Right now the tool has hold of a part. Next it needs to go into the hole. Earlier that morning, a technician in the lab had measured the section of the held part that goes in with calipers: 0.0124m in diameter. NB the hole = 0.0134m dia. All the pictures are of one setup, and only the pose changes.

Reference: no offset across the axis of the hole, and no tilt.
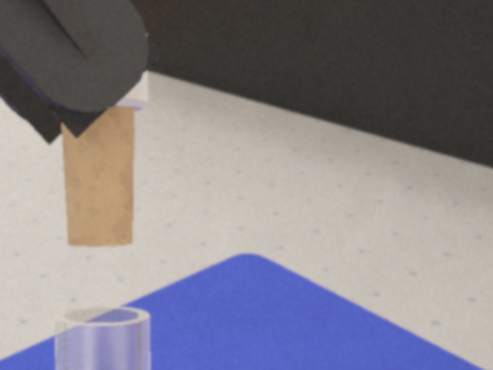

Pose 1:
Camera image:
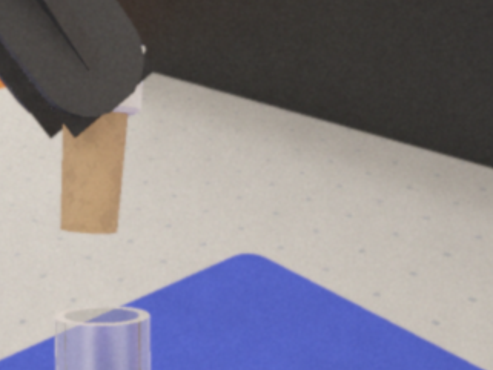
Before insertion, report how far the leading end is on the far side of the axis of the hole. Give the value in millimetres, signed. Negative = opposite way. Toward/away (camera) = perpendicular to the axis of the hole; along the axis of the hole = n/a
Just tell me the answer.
15.5
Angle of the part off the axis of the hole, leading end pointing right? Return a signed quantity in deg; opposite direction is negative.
-5
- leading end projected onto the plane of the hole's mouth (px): (90, 299)

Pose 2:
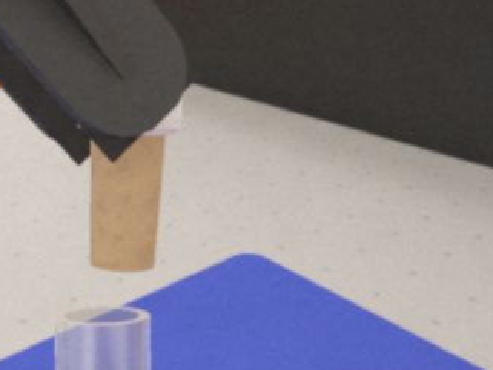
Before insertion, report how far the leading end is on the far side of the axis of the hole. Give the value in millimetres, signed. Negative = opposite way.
1.1
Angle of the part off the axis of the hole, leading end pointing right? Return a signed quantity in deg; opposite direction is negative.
-3
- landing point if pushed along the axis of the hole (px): (123, 313)

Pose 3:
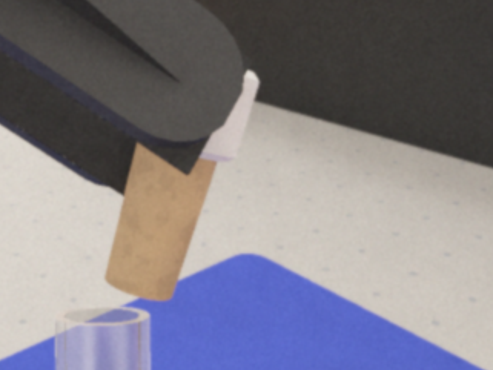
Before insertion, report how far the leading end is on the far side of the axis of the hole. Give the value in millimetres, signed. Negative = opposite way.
-8.2
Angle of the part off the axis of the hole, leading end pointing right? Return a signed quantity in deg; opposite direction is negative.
-16
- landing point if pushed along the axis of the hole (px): (138, 325)

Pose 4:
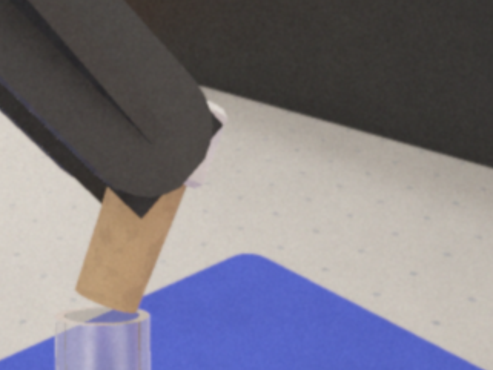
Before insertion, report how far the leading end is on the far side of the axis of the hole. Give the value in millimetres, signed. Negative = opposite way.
-2.1
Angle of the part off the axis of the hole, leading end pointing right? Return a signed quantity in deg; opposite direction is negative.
-21
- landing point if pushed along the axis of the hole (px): (106, 317)

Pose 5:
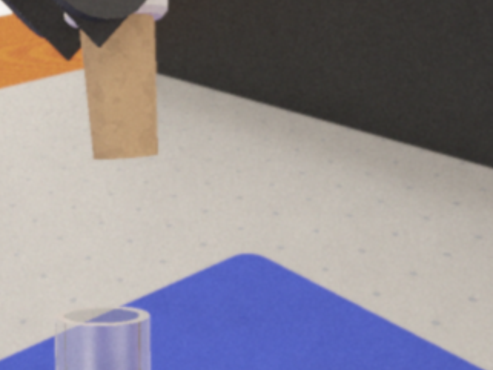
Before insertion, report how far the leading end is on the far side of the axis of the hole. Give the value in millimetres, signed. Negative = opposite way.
1.9
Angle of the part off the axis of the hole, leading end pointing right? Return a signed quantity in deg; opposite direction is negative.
3
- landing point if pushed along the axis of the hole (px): (128, 312)

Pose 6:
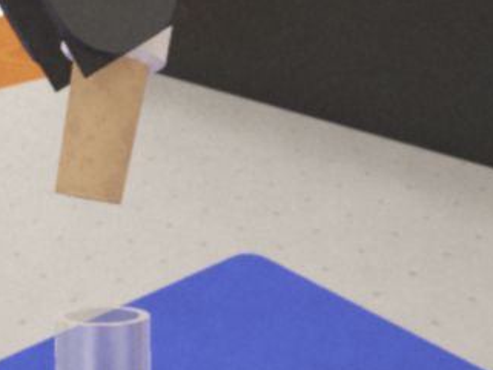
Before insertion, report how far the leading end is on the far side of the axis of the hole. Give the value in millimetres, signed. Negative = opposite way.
-3.9
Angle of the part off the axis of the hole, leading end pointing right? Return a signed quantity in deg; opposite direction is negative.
-11
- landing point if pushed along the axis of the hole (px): (90, 320)

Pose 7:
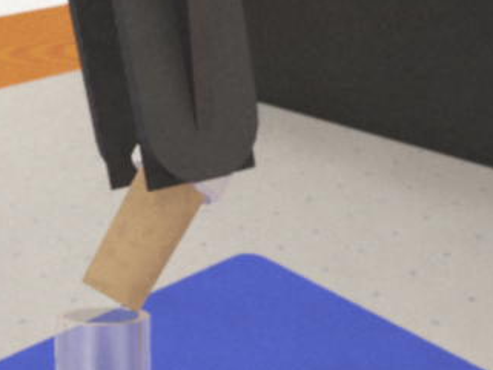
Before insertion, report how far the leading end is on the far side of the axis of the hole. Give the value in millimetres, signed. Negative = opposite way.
-0.7
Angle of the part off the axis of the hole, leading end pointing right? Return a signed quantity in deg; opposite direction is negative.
-30
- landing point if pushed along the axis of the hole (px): (109, 315)
